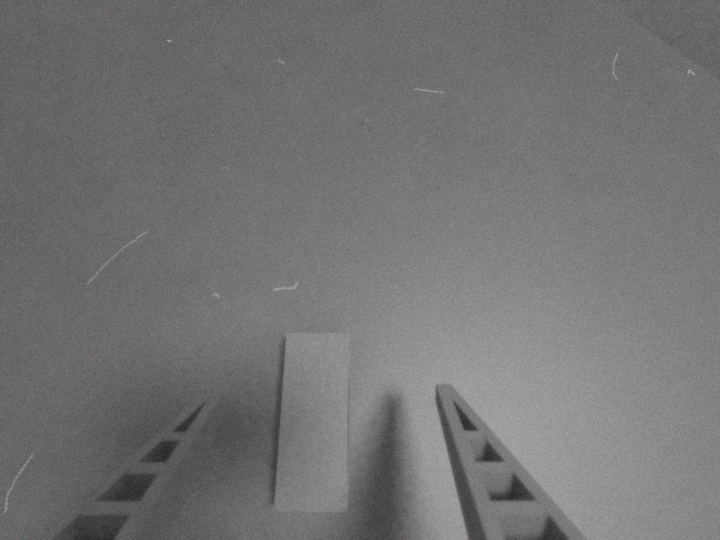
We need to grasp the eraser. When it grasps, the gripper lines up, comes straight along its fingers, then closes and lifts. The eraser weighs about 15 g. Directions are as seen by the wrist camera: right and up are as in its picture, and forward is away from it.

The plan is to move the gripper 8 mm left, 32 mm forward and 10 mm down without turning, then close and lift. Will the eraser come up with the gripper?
Yes
